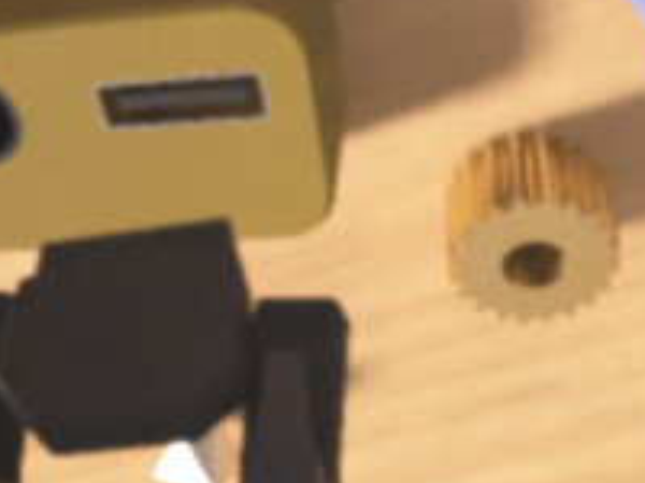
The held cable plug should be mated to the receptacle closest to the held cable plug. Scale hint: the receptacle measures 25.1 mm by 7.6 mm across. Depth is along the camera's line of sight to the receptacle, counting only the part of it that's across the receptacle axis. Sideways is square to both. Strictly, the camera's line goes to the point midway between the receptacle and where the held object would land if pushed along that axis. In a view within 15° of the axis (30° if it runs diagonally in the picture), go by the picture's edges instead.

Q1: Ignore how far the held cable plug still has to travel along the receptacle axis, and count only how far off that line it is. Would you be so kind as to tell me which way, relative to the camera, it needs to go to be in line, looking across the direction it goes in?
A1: Toward the camera

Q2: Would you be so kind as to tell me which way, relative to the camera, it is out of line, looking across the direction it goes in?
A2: Away from the camera

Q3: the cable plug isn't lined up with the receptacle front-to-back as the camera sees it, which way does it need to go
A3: forward, toward the camera

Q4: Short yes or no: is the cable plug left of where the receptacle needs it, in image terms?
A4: No

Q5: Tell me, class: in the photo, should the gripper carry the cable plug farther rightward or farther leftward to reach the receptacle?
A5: It should carry it farther leftward.

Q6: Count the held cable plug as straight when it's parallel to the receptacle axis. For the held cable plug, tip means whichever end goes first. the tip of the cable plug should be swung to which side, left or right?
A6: right

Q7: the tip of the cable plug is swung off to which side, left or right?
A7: left

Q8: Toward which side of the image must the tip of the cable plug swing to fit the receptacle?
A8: Right
